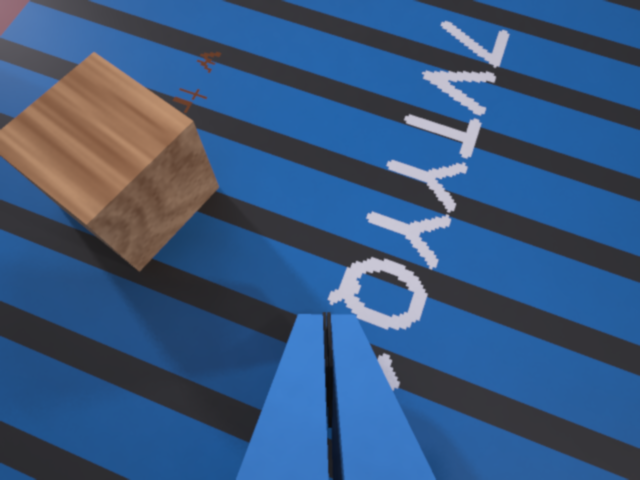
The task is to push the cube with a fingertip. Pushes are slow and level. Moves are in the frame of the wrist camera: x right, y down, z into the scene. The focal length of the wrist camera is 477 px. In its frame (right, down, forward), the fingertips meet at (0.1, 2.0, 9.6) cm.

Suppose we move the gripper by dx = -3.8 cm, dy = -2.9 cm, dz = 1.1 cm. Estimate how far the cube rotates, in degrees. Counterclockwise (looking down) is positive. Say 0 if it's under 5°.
0

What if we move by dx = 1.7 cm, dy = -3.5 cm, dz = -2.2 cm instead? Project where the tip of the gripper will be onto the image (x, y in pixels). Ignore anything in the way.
(437, 144)

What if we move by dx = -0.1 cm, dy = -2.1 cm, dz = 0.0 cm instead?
(320, 233)

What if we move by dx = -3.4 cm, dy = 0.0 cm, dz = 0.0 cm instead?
(156, 338)
